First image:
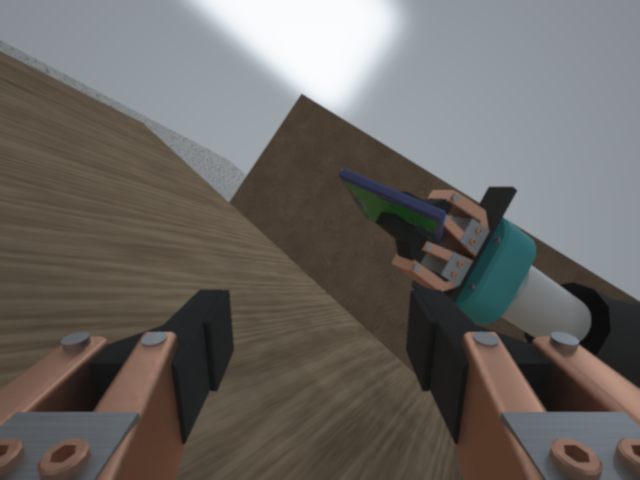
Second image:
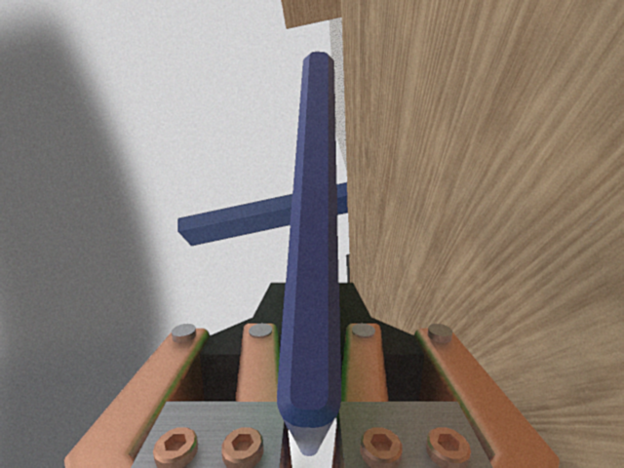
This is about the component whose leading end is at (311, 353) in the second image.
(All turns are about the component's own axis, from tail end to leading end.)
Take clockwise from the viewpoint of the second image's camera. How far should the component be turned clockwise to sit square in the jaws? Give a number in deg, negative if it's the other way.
-2
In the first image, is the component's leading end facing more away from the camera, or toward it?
Toward
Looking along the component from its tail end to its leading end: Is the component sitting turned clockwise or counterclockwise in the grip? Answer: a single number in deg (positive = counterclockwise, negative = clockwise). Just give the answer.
-2
